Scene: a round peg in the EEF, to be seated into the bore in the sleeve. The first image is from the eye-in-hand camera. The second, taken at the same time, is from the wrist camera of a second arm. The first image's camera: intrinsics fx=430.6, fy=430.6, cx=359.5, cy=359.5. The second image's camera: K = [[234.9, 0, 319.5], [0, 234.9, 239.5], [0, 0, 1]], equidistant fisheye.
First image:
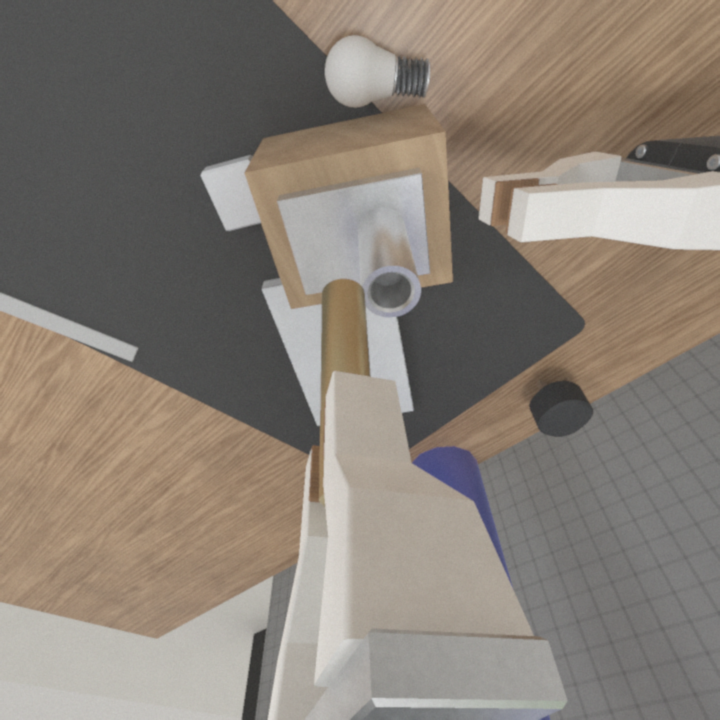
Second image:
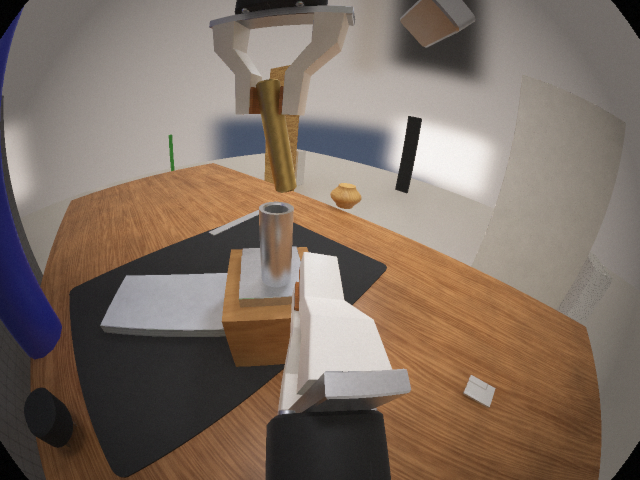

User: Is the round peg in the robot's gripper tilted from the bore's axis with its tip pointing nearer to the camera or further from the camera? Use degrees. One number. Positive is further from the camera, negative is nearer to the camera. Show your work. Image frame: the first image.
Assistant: Tip at [343, 292]
30 mm back along its center line: [345, 360]
If it were straight, that would be at [342, 345]
The difference has a component of 17.0 px further from the camera
At about 2.56 px/mm, that's 17.0 / 2.56 = 6.6 mm
Its back end leans asin(6.6 / 30) = 13° that way, so its tip points nearer to the camera
=> -13

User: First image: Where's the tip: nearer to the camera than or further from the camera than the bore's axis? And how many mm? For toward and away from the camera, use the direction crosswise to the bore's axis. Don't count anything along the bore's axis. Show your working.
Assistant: The first image: tip at [343, 292], bore at [391, 292]
The second image: tip at [286, 189], bore at [276, 207]
Let g be the gap along the axis, d the offset away from the first image's camera, and s the offset to the right in the first image
s ≈ -17.2 mm
In the first image it looks -3.0 mm out along the axis: 0.53 g + 0.84 d + 0.09 s = -3.0
In the second image it looks 12.7 mm out along the axis: 0.93 g + 0.01 d - 0.37 s = 12.7
Solving: g = 6.9 mm, d = -6.1 mm
=> 6.1 mm nearer
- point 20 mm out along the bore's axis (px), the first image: [395, 324]
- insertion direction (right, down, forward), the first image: [-0.03, -0.65, 0.76]
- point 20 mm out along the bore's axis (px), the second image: [277, 177]
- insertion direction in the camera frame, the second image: [-0.09, 0.87, 0.49]
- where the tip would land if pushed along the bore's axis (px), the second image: [286, 198]
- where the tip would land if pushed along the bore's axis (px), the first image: [343, 282]
